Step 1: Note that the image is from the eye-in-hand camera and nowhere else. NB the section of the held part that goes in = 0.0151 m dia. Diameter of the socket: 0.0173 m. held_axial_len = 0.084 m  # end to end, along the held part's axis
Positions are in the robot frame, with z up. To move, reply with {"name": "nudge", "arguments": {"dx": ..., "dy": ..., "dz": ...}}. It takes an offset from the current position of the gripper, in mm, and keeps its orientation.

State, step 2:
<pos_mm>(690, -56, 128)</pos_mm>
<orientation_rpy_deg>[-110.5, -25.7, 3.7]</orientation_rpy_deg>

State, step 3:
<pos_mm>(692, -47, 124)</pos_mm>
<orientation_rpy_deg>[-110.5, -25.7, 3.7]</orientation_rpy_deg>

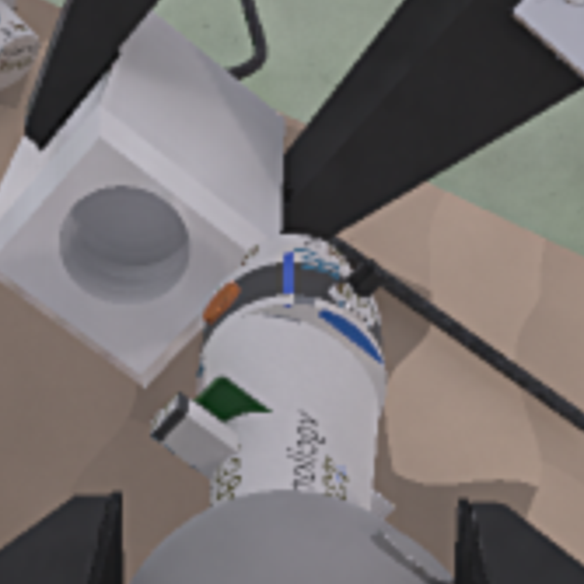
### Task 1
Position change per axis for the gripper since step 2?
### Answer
(2, 9, -4)
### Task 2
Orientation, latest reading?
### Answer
[-110.5, -25.7, 3.7]
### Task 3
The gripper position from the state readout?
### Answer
(692, -47, 124)
